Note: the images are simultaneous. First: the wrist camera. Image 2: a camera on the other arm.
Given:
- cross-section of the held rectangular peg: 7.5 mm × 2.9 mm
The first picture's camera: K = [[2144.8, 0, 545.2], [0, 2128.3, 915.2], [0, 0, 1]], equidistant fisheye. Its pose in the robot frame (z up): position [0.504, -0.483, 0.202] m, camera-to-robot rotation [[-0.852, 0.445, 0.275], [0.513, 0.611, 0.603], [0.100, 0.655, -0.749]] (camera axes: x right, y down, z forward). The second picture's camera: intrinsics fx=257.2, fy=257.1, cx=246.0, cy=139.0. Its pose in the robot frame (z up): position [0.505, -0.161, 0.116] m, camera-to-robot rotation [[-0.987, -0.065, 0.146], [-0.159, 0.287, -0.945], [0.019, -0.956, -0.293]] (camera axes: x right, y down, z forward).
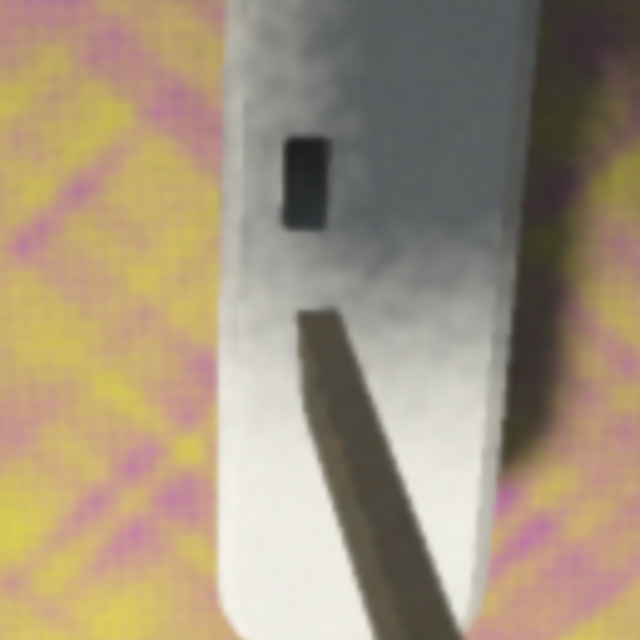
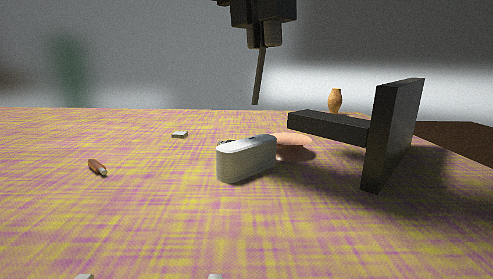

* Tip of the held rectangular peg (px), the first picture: [320, 359]
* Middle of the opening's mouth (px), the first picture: [306, 183]
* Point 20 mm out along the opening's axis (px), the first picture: [307, 280]
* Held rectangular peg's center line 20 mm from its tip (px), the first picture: [366, 493]
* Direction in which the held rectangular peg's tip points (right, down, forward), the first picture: [-0.22, -0.62, 0.76]
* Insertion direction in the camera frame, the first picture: [-0.10, -0.66, 0.75]
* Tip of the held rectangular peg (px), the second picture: [254, 104]
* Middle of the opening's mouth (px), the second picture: [252, 138]
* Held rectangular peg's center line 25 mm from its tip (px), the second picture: [258, 80]
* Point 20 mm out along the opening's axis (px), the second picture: [252, 120]
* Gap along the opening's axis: 37 mm
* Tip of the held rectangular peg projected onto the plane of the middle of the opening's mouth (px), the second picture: [253, 137]
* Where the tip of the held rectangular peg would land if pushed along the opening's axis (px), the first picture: [316, 167]
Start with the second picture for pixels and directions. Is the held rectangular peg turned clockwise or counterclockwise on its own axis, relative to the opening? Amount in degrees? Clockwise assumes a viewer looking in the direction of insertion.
5° counterclockwise
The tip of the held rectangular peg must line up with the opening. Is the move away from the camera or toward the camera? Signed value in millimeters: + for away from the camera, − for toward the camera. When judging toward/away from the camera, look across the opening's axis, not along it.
-1
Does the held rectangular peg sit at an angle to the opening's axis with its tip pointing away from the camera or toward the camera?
Away
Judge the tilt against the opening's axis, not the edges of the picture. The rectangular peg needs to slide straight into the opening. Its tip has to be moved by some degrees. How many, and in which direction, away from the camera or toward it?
3 degrees, toward the camera.
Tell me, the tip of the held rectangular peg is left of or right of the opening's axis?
Right
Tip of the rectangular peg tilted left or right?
Left
